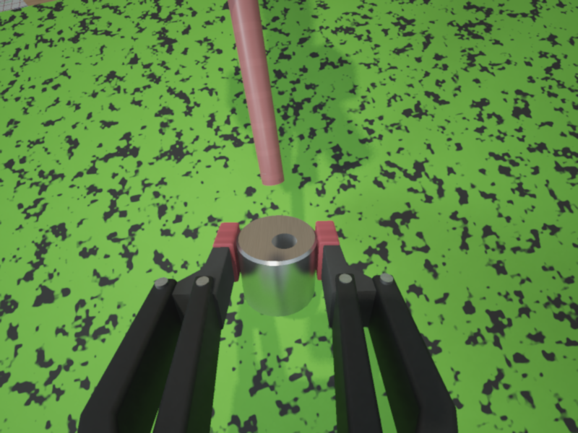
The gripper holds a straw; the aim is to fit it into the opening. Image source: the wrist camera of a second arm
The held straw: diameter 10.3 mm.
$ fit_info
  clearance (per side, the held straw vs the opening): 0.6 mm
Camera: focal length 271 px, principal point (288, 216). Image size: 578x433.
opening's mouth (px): (284, 240)
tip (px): (273, 181)
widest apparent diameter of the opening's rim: 25 px
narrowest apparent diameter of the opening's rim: 15 px
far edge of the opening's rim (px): (283, 233)
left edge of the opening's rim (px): (271, 241)
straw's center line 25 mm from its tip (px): (263, 124)
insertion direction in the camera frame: [0.01, 0.84, 0.54]
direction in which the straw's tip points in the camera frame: [0.13, 0.88, 0.46]
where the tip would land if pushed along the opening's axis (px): (275, 224)
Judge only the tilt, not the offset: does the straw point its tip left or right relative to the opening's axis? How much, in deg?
6° right
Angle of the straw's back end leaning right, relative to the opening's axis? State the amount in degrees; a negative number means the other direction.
-6
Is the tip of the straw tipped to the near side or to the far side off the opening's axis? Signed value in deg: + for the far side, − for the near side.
-6
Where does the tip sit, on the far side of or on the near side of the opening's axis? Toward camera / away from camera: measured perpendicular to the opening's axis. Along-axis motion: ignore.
far side
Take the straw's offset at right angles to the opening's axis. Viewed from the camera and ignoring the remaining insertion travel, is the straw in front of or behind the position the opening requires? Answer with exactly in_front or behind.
behind
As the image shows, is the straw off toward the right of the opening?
No
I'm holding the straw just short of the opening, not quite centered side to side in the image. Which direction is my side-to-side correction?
Rightward.
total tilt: 9°
